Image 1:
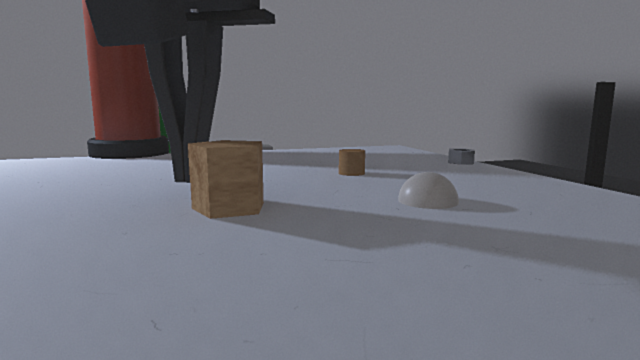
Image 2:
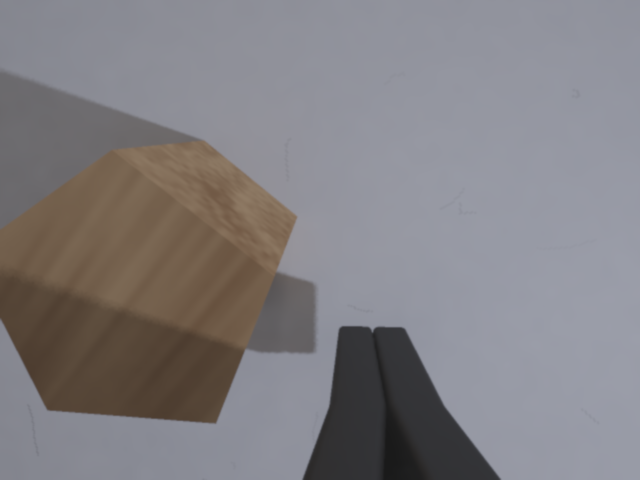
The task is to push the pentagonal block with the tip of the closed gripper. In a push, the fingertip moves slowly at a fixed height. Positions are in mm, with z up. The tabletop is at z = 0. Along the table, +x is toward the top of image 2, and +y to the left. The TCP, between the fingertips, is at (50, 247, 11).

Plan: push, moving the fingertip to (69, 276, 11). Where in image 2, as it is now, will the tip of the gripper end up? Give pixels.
(243, 285)

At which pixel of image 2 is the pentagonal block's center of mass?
(174, 265)

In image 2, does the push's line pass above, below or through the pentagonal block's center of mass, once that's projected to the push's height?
Through it

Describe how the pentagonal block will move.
It slides along with almost no turn.

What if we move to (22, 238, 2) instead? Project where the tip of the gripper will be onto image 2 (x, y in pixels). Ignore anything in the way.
(395, 432)
